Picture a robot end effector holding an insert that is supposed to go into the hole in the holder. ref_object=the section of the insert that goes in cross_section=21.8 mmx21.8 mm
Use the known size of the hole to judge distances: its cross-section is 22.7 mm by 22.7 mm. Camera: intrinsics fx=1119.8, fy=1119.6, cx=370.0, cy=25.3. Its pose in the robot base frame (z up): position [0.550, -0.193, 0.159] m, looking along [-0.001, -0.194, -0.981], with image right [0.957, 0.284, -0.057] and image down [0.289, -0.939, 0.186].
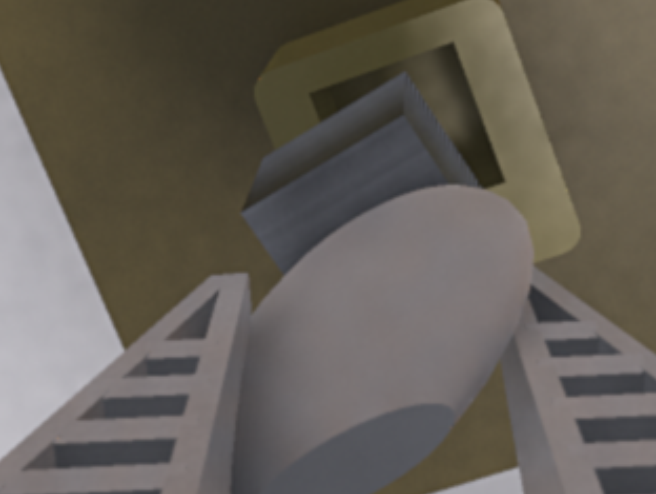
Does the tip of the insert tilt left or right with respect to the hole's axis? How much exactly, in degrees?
left, 1°
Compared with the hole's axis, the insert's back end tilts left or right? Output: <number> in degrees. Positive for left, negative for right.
-1
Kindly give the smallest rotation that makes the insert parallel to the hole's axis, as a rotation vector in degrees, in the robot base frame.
[-1, -1, 0]
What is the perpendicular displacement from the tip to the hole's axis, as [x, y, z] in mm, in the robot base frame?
[3.0, 1.0, 0.0]
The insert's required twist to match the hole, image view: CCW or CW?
CW
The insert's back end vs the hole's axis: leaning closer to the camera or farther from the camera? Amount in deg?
farther, 1°
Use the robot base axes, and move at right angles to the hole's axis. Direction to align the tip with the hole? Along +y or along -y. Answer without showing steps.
+y
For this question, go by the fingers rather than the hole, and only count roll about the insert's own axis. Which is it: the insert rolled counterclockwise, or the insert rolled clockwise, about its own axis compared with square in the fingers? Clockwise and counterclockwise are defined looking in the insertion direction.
counterclockwise
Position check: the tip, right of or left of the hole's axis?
left
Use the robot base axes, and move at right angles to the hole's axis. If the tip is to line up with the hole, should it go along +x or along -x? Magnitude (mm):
+x, 3.0 mm
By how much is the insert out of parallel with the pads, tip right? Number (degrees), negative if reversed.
4
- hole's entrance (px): [407, 137]
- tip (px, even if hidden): [379, 180]
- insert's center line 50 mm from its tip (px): [360, 379]
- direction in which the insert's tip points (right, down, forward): [0.04, -0.21, 0.98]
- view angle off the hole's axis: 16°
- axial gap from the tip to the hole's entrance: 19.5 mm
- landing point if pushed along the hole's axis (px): [386, 138]
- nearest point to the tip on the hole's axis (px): [403, 180]
